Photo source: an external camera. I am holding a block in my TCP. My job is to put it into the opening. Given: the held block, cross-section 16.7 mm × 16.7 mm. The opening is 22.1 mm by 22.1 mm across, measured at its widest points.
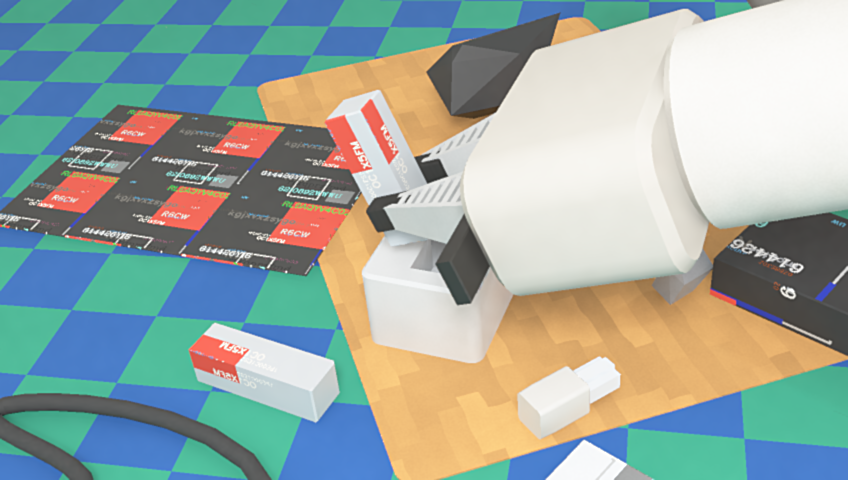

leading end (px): [417, 231]
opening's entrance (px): [446, 255]
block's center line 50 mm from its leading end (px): [359, 120]
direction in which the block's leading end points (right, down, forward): [0.42, 0.81, 0.41]
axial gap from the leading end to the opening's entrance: 9 mm
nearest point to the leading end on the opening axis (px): [445, 236]
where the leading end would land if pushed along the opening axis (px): [419, 251]
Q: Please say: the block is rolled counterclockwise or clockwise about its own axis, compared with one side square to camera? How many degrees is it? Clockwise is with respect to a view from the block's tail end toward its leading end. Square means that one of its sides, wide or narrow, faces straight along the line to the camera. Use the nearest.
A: clockwise, 36°
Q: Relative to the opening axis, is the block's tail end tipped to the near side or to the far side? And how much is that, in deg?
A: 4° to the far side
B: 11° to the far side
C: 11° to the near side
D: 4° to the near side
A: B
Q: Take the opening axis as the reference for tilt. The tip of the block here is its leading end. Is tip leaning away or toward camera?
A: toward
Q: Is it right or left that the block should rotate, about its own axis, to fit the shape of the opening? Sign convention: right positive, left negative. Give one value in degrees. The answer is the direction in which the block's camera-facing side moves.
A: 0
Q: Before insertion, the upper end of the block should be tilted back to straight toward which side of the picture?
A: Right
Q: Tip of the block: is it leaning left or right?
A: Right.
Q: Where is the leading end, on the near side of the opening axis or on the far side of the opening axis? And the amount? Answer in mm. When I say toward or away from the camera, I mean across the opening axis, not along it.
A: far side, 4 mm
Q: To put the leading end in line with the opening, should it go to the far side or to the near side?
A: near side
